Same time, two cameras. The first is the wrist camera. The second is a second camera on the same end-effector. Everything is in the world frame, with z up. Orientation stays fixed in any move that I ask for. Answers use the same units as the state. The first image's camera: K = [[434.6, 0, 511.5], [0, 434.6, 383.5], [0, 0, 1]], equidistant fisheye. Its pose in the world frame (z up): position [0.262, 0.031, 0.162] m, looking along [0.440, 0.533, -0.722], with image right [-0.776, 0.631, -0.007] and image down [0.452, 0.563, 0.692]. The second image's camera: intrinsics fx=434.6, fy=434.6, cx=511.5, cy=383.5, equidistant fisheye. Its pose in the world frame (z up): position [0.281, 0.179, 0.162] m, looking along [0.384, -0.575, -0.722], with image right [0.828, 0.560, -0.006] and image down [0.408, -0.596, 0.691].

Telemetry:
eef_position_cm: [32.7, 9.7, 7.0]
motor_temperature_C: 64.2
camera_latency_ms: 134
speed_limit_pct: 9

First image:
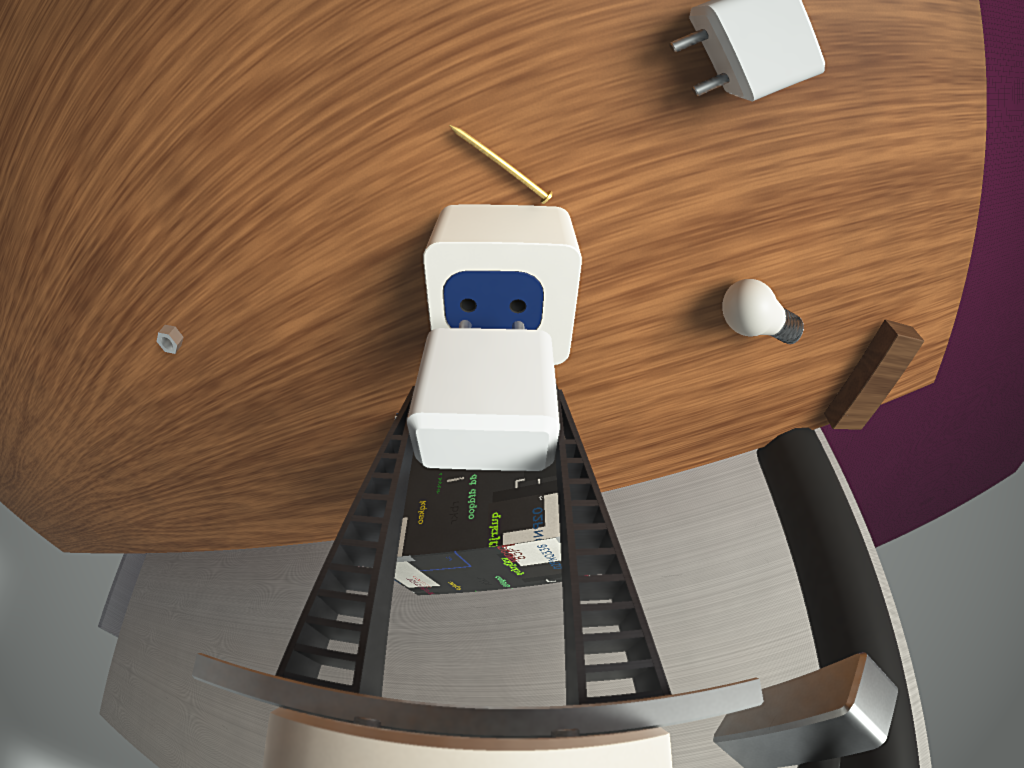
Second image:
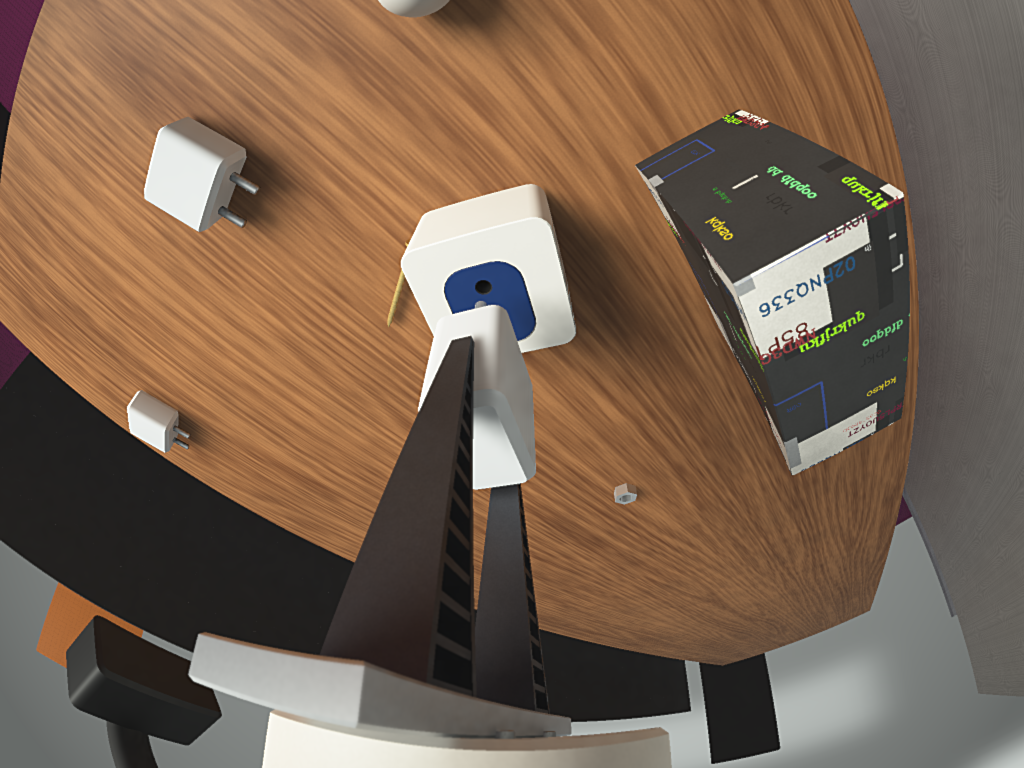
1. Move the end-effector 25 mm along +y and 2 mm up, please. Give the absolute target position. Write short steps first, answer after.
Now at [32.7, 9.7, 7.0]
Move by [0.0, 2.5, 0.2]
x: 32.7 + 0.0 = 32.7
y: 9.7 + 2.5 = 12.2
z: 7.0 + 0.2 = 7.2
Final answer: [32.7, 12.2, 7.2]

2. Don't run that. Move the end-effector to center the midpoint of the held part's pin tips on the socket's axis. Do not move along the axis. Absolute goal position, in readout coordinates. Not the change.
[32.7, 9.7, 7.0]
